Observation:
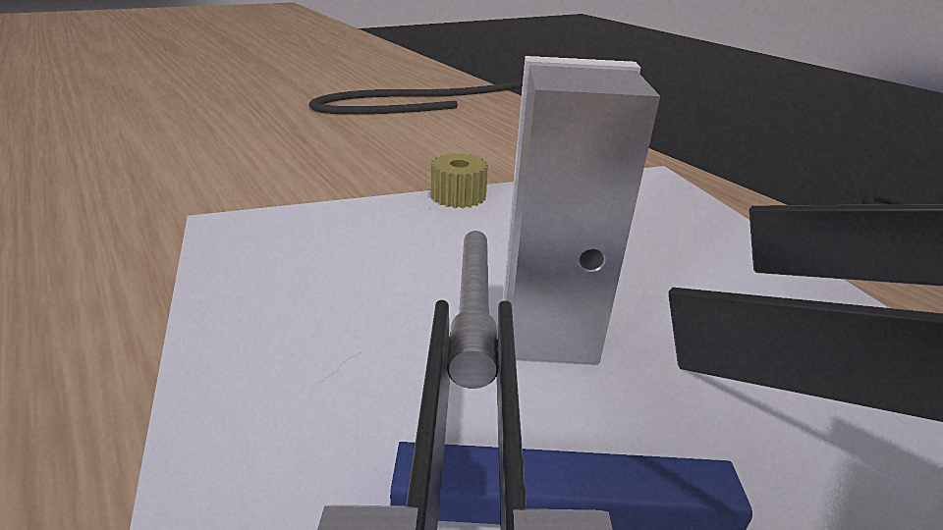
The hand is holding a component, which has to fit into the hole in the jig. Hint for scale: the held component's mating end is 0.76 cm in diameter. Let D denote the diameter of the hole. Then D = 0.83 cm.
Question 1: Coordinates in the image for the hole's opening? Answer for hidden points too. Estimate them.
(591, 260)
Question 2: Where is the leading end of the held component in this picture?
(475, 241)
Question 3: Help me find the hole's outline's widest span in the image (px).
25
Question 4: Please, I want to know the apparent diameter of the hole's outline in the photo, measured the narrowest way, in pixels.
20
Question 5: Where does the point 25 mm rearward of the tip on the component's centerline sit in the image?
(474, 279)
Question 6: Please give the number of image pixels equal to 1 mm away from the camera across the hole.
2.5
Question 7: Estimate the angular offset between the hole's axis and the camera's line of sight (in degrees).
34
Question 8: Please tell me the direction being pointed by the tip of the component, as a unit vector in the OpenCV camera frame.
[0.02, -0.46, 0.89]
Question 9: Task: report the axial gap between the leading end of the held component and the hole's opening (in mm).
7
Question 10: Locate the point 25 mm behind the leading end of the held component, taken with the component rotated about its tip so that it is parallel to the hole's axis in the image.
(473, 285)
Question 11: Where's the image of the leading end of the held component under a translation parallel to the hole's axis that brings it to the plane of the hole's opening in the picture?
(476, 231)
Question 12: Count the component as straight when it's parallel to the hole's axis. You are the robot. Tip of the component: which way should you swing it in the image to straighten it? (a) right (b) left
a
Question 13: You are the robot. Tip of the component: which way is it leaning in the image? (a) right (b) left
b
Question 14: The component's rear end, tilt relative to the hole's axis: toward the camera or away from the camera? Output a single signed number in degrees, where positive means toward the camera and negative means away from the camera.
+5
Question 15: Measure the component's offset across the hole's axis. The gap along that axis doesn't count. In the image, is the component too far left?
Yes
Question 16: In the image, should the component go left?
No
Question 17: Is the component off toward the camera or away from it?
toward
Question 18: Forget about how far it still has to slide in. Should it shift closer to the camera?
No
